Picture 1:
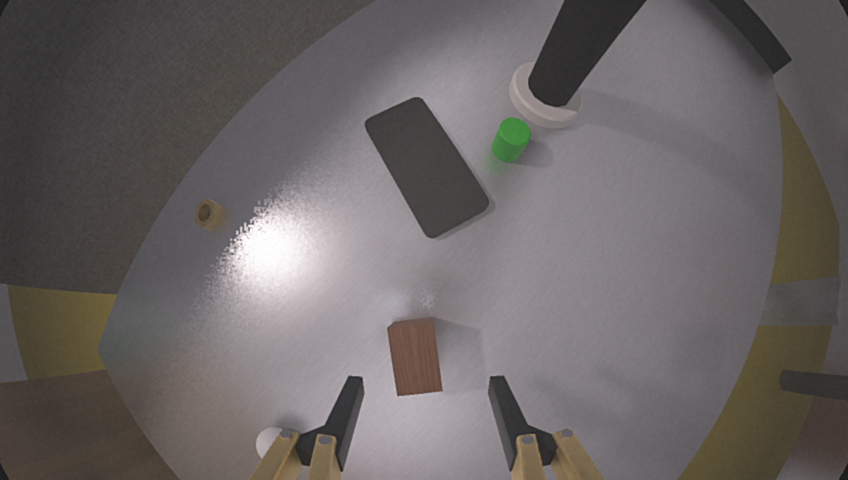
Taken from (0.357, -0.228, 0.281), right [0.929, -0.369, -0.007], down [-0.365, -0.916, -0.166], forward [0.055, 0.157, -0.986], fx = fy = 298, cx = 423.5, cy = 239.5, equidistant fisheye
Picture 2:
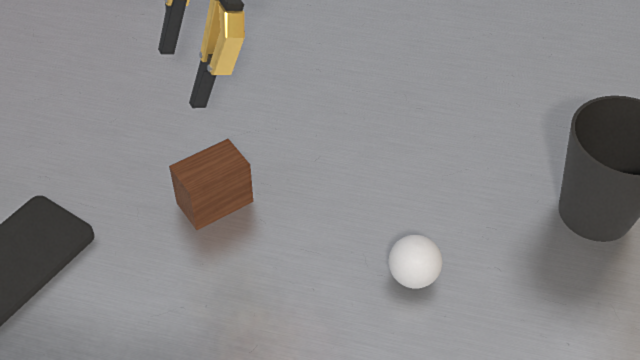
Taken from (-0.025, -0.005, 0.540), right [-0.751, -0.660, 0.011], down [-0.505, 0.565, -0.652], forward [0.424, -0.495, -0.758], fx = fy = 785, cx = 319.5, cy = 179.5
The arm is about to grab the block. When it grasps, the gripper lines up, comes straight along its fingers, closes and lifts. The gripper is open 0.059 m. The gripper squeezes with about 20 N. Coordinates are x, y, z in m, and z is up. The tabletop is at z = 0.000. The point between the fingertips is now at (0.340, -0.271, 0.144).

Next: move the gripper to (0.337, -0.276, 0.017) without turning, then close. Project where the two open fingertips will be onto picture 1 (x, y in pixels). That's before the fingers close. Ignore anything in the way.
(391, 348) and (458, 348)

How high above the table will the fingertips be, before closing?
0.017 m

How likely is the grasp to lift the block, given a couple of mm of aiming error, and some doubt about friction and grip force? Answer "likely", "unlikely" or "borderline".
likely
